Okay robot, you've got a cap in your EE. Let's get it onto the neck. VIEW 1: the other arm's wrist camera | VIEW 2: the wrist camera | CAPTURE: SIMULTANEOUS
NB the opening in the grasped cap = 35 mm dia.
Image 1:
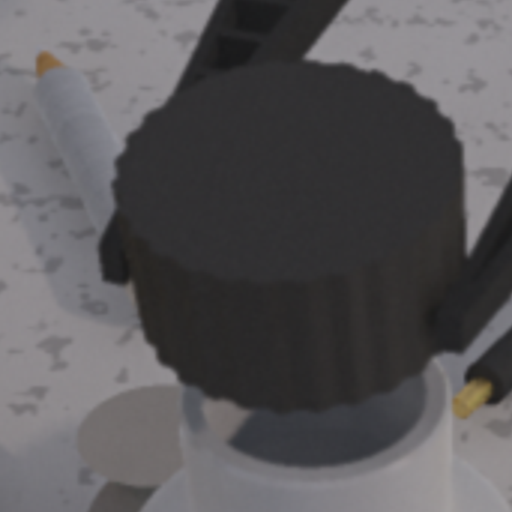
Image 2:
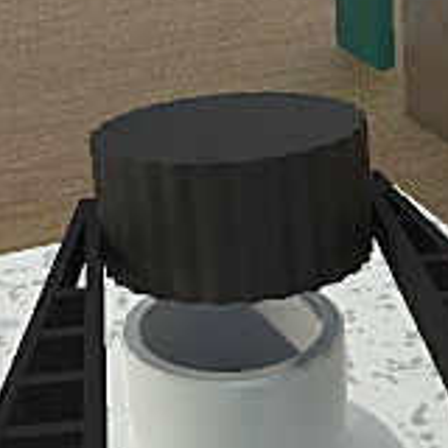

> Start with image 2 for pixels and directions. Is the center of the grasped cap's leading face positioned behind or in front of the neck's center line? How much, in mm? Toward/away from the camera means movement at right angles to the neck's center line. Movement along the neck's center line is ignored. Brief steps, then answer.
Image 2: leading end at (236,252), neck at (229,322)
Image 1: leading end at (303,296), neck at (314,393)
Let g be the gap along the axis, d the offset away from image 2's camera, and s the offset to the right in image 2
s ≈ 1.8 mm
In image 2 it looks 10.2 mm out along the axis: 0.87 g + 0.5 d = 10.2
In image 1 it looks 11.8 mm out along the axis: 0.78 g - 0.56 d + 0.28 s = 11.8
Solving: g = 13.0 mm, d = -2.1 mm
Final answer: 2.1 mm in front
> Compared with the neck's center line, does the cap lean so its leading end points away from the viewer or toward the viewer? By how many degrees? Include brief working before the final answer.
If it were straight, the cap would be seen about 63° from end-on
It's seen about 70° from end-on
Its back end leans 70 - 63 = 7° away from the viewer, so its leading end points toward the viewer
Final answer: 7° toward
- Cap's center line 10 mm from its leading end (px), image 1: (296,231)
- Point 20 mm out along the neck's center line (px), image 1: (307,259)
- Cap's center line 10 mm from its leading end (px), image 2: (231,187)
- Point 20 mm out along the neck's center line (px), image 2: (220,203)
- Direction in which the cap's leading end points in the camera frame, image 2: [0.11, 0.97, 0.23]
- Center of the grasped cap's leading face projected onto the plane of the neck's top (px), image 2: (242,328)
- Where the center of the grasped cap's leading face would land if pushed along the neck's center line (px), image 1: (308,380)
